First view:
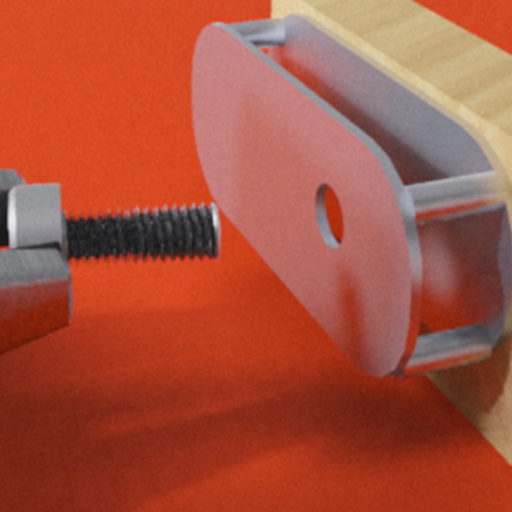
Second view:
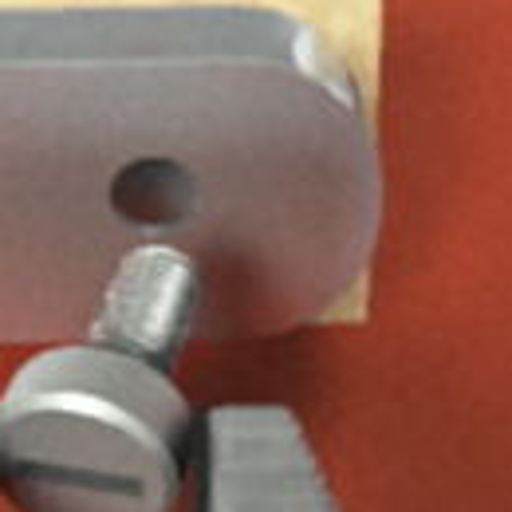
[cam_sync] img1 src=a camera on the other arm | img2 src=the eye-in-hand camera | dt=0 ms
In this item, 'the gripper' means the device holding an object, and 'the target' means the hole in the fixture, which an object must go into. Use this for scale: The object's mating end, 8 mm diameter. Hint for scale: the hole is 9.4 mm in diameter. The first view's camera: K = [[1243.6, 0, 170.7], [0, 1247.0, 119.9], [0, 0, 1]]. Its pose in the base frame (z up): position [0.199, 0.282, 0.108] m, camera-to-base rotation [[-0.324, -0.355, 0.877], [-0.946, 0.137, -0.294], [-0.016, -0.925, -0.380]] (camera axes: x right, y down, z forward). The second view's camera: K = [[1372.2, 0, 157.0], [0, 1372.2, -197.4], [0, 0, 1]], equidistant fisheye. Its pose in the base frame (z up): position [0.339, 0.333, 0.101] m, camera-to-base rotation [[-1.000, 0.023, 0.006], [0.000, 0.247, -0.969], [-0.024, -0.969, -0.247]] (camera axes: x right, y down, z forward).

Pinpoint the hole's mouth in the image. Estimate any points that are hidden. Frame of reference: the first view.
(329, 215)

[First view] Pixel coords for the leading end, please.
(216, 231)

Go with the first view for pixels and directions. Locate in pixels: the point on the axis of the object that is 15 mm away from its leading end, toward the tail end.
(106, 237)

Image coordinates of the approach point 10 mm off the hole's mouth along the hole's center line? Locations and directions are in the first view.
(263, 227)

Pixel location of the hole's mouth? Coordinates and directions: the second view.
(154, 196)

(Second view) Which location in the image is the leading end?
(160, 281)

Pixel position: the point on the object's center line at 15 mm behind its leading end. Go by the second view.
(119, 379)

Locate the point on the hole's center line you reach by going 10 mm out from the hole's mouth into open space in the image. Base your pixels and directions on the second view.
(154, 248)

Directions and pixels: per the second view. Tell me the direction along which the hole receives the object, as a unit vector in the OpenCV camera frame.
[0.00, -0.25, 0.97]

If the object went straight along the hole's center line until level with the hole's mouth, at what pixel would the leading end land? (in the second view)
(160, 187)

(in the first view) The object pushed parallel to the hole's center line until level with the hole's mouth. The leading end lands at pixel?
(331, 211)

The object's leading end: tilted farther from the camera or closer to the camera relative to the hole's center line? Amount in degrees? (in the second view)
0°

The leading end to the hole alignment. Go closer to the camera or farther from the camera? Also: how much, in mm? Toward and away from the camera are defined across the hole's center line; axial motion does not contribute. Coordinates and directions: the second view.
1 mm farther

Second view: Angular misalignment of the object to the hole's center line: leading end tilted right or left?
right

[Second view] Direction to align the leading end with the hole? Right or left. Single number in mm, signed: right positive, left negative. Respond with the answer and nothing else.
-1
